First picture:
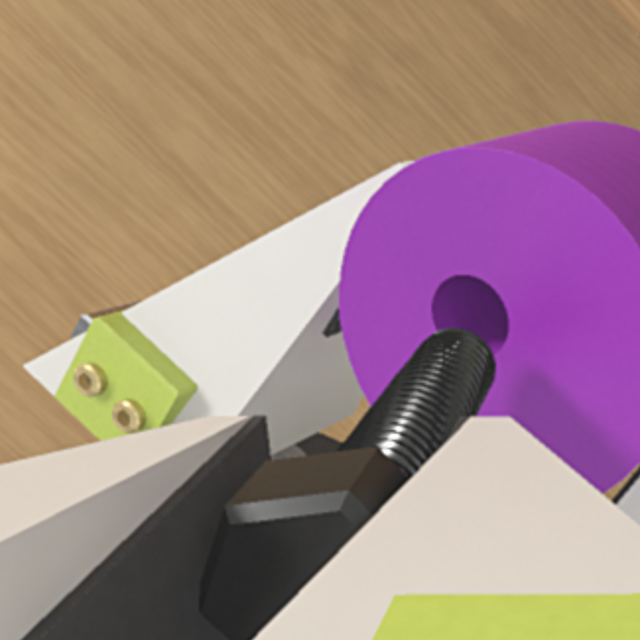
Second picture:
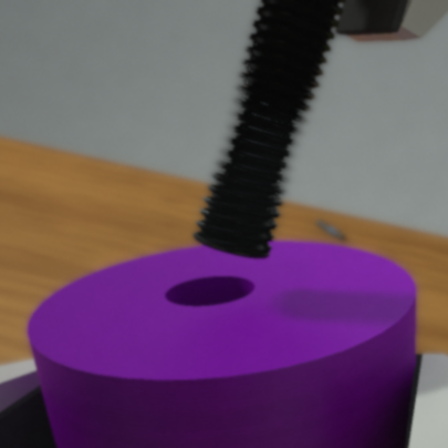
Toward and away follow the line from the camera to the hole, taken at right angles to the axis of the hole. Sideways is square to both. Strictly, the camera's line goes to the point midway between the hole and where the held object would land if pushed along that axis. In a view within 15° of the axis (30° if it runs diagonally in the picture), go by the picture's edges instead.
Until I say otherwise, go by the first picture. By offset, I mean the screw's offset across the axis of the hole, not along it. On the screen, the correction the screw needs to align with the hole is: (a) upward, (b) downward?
(a) upward
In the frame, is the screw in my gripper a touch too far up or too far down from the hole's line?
down
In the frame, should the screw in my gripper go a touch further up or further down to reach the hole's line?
up
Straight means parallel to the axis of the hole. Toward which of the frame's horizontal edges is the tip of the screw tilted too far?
Toward the top edge
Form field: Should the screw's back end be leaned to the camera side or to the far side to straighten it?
The back end should be leaned 18° to the far side.
